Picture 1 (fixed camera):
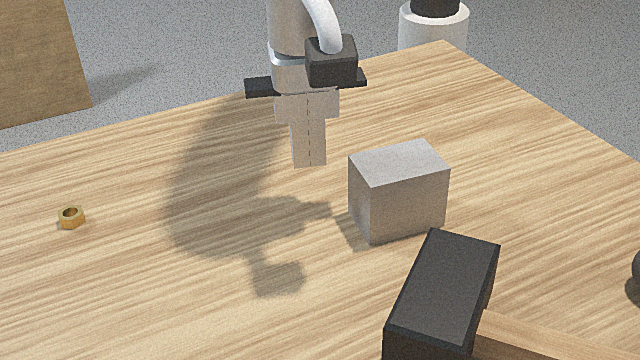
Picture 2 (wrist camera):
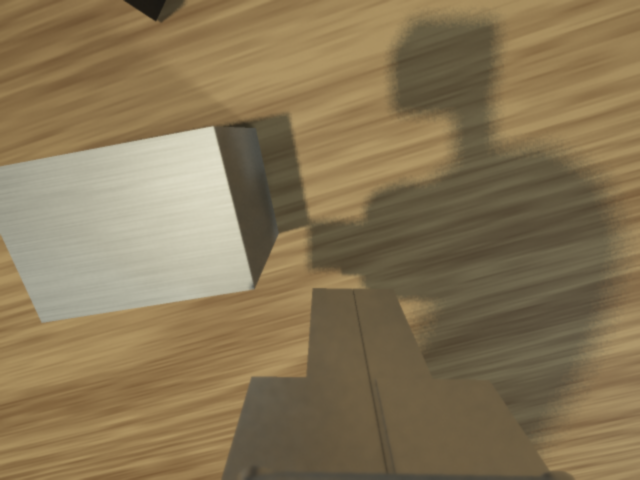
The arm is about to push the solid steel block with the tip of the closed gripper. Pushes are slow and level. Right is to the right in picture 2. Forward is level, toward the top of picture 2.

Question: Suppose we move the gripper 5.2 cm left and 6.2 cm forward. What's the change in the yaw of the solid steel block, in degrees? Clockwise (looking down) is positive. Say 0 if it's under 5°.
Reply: -45

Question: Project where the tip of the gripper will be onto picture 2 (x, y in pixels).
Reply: [170, 113]

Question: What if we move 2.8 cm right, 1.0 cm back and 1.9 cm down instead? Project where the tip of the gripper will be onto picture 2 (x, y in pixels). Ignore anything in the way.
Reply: [420, 310]

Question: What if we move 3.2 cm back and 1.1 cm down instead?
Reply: [347, 372]

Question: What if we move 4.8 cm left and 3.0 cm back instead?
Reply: [215, 388]

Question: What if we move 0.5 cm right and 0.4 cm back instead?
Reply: [365, 323]
